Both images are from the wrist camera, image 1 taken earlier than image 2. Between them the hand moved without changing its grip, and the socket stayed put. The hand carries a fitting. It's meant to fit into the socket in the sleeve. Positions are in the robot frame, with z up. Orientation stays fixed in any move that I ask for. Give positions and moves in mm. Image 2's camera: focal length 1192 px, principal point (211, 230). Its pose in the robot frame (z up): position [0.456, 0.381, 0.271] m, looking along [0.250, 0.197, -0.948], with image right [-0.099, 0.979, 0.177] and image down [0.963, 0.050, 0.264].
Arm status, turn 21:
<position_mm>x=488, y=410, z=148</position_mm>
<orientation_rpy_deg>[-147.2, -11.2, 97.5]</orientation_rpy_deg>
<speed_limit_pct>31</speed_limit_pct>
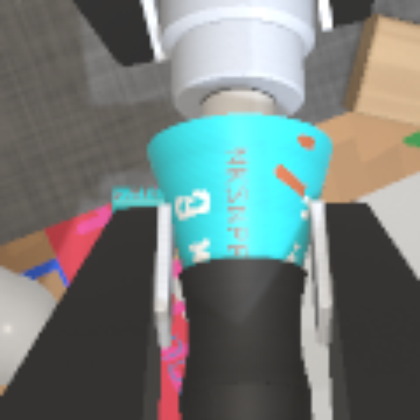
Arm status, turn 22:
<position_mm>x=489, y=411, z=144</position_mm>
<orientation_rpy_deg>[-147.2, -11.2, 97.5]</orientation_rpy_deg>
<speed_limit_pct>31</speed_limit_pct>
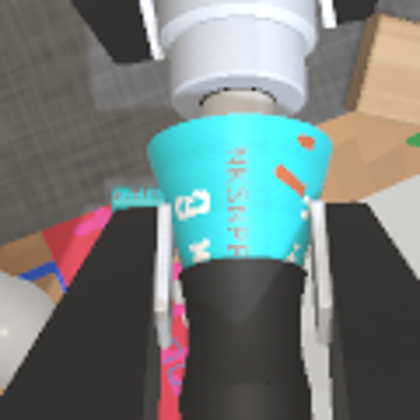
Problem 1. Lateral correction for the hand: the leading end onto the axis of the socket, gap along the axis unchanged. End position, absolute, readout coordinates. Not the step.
x=489, y=411, z=144
